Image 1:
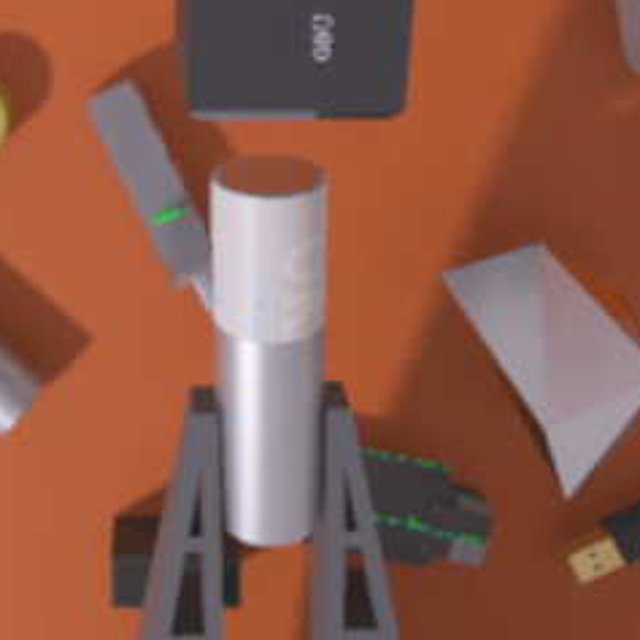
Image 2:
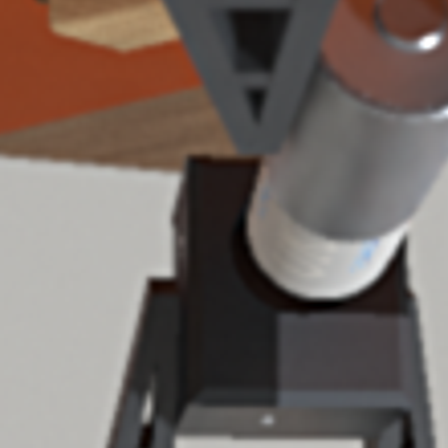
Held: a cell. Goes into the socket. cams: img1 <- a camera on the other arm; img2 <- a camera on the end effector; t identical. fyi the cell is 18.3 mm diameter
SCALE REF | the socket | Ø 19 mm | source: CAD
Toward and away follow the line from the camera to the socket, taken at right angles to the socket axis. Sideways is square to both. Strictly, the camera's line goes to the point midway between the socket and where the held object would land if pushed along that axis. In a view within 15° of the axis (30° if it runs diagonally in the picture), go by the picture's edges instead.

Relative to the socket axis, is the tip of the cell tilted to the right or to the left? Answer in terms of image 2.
Right
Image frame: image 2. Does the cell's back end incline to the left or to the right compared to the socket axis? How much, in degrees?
2° left
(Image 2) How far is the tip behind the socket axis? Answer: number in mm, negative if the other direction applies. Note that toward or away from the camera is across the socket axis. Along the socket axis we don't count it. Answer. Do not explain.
-1.6
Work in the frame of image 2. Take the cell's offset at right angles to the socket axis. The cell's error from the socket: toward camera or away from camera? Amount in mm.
Toward camera, 1.6 mm.
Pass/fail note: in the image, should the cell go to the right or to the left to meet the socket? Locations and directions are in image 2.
To the left
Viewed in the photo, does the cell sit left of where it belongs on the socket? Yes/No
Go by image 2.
No
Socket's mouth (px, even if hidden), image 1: [273, 77]
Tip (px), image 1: [268, 173]
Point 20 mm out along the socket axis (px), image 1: [267, 195]
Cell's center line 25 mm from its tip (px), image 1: [268, 312]
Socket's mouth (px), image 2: [300, 246]
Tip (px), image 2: [321, 227]
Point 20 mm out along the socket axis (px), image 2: [324, 202]
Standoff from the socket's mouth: 15.5 mm
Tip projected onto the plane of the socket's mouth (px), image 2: [303, 259]
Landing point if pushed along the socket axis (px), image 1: [273, 81]
